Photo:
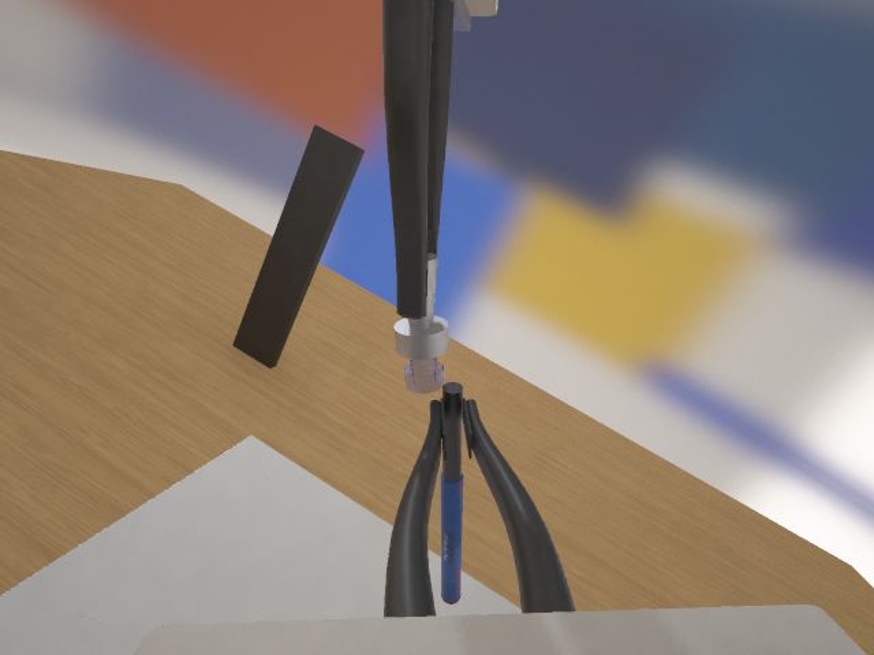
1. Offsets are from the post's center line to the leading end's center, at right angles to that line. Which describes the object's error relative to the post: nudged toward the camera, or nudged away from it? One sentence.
It's nudged away from the camera.

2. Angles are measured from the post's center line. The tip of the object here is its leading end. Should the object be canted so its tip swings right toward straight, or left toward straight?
Left

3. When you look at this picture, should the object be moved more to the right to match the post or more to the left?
right

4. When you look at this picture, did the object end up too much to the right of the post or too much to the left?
left

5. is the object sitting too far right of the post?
no
